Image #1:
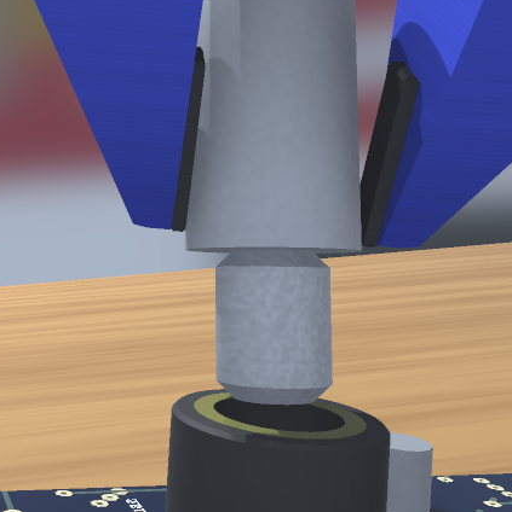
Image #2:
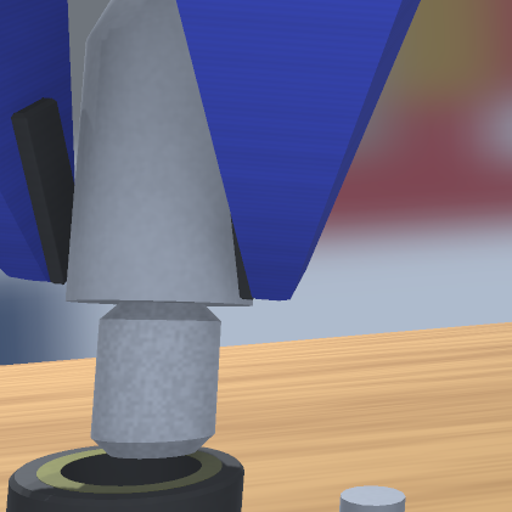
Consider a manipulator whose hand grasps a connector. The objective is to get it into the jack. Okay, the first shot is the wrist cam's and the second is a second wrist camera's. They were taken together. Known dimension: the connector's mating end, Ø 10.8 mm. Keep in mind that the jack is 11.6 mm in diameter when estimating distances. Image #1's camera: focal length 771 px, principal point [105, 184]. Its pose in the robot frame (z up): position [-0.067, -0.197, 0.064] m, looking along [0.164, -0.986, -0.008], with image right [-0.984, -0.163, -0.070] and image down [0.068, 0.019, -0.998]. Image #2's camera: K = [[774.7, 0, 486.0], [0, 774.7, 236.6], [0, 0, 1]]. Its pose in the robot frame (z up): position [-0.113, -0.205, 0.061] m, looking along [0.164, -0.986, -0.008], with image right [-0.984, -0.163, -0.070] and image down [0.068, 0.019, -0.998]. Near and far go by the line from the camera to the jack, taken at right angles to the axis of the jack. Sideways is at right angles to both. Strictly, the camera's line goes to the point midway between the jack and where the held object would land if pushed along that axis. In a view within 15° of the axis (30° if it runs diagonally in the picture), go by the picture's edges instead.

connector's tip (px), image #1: [273, 398]
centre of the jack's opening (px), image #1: [278, 413]
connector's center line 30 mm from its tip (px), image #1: [269, 90]
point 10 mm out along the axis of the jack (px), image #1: [284, 303]
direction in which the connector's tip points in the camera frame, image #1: [-0.01, 0.99, -0.12]
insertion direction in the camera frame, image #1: [-0.07, 1.00, -0.03]
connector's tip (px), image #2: [153, 452]
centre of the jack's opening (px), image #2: [133, 467]
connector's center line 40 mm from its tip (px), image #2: [179, 44]
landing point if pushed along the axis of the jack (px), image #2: [153, 458]
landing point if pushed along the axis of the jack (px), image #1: [273, 404]
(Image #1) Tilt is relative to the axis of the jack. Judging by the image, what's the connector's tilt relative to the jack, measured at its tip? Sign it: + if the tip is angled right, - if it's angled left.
4°
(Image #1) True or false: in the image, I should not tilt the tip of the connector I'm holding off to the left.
False
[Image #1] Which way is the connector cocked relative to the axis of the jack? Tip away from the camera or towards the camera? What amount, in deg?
towards, 4°
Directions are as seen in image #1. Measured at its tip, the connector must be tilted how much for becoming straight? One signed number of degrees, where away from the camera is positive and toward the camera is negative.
+4°
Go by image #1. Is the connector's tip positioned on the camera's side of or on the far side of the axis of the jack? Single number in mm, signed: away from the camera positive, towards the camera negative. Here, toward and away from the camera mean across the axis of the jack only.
+3.4
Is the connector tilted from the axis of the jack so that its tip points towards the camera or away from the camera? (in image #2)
towards
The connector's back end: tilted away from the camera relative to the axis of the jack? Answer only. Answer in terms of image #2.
yes
